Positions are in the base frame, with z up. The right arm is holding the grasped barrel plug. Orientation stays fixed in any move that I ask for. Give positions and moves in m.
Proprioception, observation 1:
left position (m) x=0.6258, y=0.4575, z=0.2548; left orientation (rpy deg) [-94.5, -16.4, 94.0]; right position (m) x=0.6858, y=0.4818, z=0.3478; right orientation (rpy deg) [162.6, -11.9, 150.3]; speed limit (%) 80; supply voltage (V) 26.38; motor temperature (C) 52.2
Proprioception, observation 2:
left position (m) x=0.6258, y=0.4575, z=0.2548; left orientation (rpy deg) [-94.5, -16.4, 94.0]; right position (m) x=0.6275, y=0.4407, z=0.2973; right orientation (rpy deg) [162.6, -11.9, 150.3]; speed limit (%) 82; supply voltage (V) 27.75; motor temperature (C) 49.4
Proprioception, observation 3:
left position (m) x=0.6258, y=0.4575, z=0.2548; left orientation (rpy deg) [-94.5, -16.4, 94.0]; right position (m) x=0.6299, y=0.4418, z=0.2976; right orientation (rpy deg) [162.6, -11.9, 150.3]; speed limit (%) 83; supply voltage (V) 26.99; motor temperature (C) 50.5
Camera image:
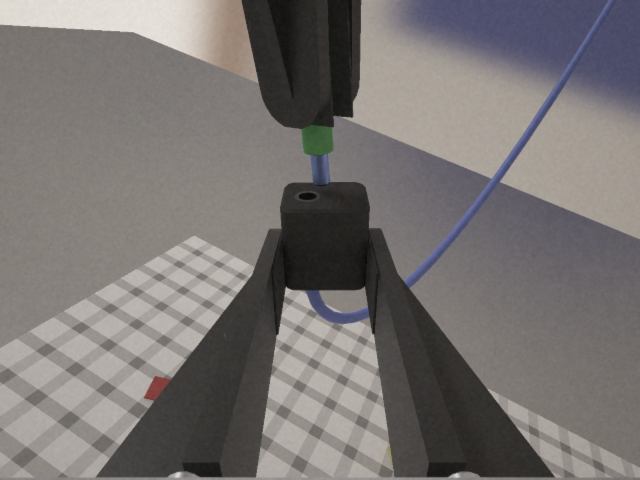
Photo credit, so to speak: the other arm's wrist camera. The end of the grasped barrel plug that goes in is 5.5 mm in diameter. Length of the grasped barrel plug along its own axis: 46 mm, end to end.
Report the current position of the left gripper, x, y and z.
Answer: x=0.6258, y=0.4575, z=0.2548
